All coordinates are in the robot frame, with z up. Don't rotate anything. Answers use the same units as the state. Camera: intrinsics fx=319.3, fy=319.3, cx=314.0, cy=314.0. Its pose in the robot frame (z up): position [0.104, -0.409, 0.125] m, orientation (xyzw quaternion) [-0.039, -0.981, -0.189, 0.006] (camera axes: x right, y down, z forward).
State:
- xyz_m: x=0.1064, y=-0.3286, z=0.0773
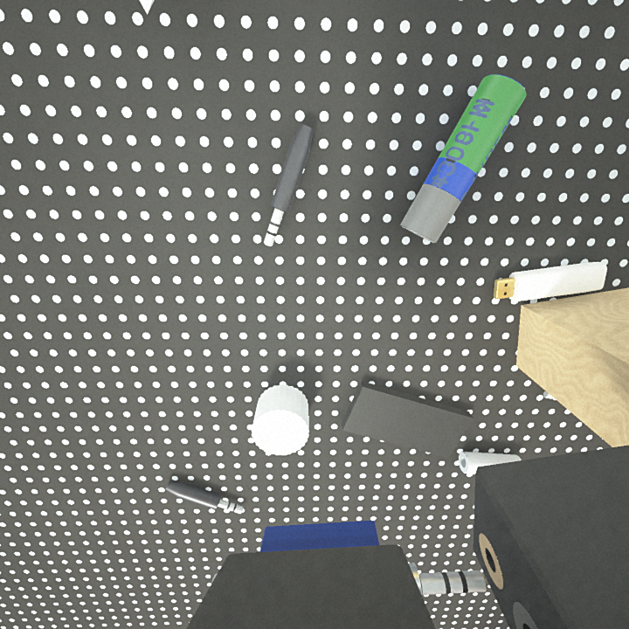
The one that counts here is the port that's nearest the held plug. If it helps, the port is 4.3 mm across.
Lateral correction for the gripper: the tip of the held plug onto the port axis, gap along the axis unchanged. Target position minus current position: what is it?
x=0.0002, y=-0.0023, z=-0.0024
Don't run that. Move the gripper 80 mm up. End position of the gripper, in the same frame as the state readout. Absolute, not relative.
x=0.1064, y=-0.3286, z=0.1573
